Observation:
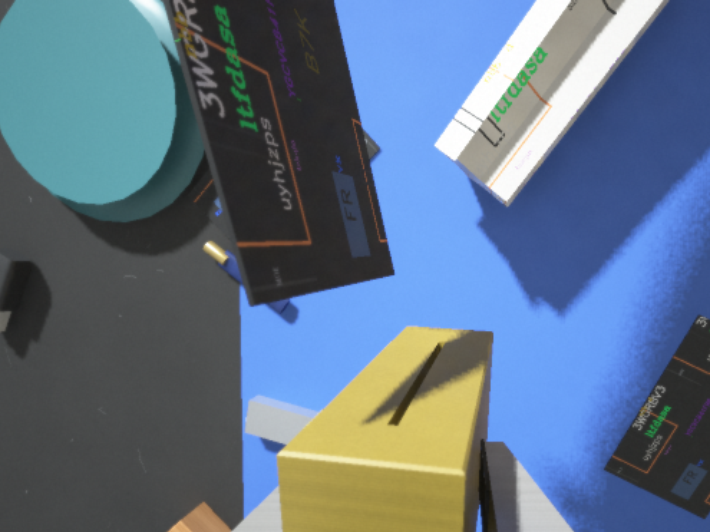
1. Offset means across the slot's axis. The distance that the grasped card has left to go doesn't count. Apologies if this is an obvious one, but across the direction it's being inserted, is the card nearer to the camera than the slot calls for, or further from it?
nearer
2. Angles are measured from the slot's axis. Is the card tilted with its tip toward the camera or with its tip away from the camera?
It's tilted 7° with its tip toward the camera.
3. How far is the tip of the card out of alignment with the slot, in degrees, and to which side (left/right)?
12 degrees, right
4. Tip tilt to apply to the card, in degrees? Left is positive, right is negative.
+12°
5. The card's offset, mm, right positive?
-16.7 mm
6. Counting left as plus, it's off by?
16.7 mm
